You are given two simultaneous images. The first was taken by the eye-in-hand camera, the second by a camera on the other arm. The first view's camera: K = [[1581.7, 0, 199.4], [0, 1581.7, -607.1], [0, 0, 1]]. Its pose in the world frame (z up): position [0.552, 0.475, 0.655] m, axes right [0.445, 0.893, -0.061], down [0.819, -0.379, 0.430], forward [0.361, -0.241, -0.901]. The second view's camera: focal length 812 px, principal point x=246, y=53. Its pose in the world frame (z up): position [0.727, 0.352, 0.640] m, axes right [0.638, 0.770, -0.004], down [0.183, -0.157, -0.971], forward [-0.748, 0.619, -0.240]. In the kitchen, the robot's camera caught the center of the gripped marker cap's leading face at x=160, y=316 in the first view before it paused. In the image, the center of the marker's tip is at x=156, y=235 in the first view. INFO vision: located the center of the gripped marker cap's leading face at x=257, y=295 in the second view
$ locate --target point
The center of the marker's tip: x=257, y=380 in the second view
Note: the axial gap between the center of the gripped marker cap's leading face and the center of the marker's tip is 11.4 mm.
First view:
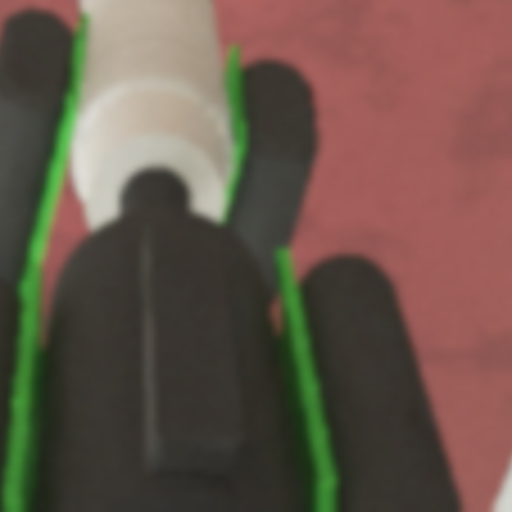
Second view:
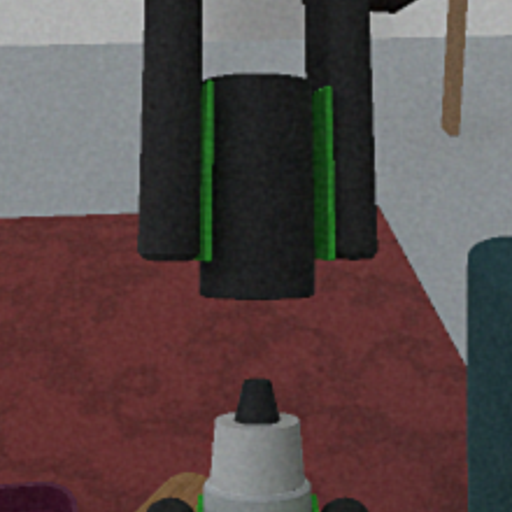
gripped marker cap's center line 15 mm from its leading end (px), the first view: x=166, y=452
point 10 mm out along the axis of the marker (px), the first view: x=159, y=305
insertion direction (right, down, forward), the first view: [-0.05, 0.00, 1.00]
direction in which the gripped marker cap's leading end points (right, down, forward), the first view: [-0.05, 0.00, 1.00]
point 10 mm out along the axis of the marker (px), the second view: x=257, y=305
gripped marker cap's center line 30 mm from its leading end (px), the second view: x=256, y=87
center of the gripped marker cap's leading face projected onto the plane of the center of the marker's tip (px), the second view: x=257, y=380
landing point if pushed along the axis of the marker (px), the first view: x=156, y=235
